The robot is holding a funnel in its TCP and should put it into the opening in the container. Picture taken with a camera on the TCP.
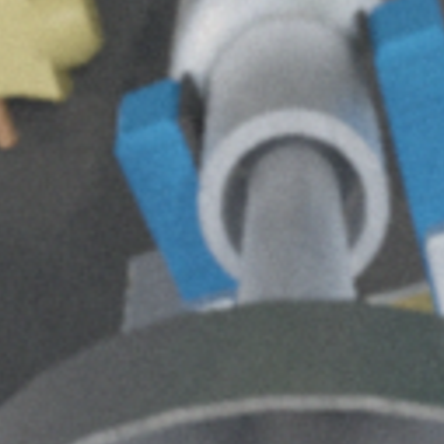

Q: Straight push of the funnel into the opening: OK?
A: Not yet. Move the funnel 2.6 mm away from the camera. Then slide it straight in.
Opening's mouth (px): (293, 210)
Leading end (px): (293, 191)
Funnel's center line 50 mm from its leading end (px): (299, 421)
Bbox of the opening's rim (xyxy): [219, 133, 367, 279]
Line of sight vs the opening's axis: 25 deg

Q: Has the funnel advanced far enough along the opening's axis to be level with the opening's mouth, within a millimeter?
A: Yes
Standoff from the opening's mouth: 0.2 mm
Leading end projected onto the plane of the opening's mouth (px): (293, 190)
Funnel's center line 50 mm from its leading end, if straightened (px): (299, 421)
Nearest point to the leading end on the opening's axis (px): (293, 211)
